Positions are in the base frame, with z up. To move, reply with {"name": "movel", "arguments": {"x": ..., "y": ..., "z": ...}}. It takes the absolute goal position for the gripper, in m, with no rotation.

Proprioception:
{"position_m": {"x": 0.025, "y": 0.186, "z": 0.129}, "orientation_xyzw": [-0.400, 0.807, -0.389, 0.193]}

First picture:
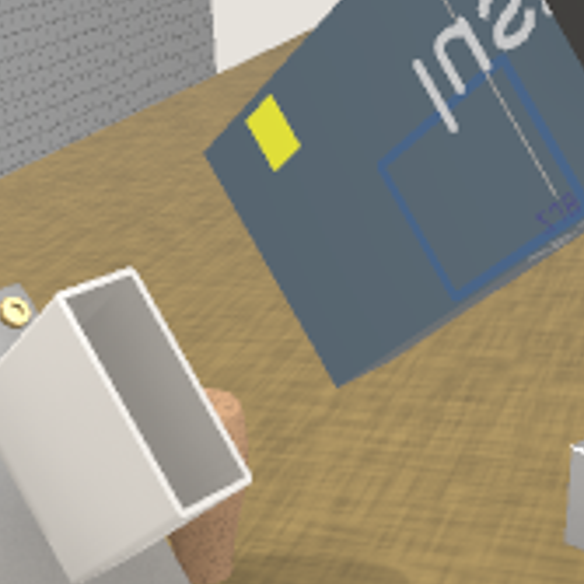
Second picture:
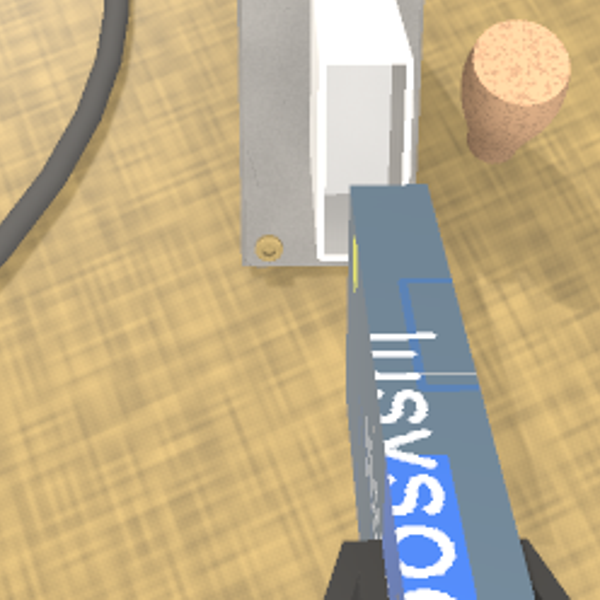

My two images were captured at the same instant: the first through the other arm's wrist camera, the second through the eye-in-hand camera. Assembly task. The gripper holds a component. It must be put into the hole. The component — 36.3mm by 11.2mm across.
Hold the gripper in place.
{"name": "movel", "arguments": {"x": 0.025, "y": 0.186, "z": 0.129}}
